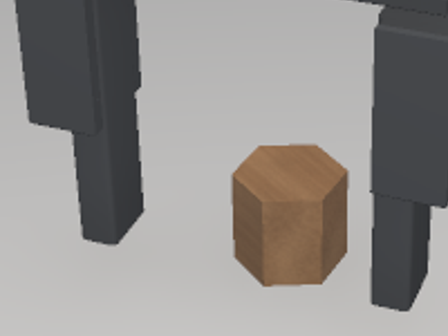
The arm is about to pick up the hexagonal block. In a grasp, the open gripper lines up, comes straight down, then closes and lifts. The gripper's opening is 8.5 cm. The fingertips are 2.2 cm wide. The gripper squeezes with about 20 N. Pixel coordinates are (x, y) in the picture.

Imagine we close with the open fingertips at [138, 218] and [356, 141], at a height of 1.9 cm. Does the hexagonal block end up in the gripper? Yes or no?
No
